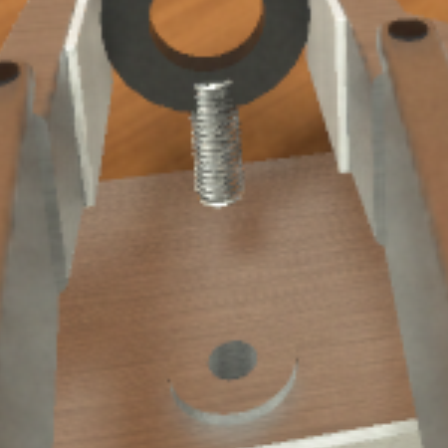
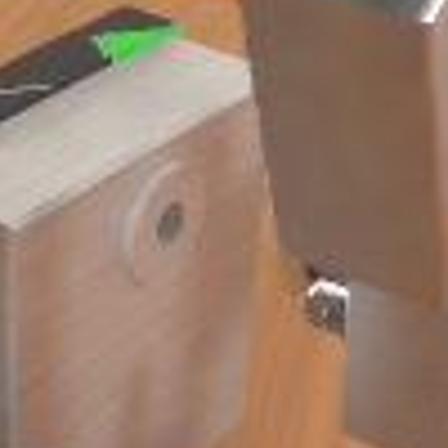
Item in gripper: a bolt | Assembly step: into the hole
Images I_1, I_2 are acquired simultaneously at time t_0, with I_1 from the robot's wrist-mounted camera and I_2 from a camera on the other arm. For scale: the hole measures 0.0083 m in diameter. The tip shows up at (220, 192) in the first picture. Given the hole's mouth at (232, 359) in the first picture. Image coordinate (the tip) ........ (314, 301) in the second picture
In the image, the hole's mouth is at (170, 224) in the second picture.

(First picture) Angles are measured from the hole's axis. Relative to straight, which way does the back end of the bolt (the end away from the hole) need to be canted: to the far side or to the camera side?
Far side
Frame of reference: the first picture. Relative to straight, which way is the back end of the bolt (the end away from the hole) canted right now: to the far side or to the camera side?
Camera side
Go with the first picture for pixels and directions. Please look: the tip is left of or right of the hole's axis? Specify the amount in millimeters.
0.0 mm
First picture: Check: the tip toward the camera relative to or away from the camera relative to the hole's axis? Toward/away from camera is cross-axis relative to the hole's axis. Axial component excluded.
Away
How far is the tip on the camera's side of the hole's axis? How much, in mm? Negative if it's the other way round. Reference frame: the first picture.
-3.0
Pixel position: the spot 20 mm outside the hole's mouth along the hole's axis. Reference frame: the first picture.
(225, 255)
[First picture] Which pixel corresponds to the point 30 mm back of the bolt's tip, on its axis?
(207, 25)
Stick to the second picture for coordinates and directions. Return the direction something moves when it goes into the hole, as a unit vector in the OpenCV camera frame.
[-0.80, -0.41, 0.44]
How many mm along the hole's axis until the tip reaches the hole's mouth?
29.5 mm
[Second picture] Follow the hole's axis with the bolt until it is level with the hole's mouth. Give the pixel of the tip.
(169, 240)
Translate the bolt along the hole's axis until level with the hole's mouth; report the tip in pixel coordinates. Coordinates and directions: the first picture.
(231, 346)
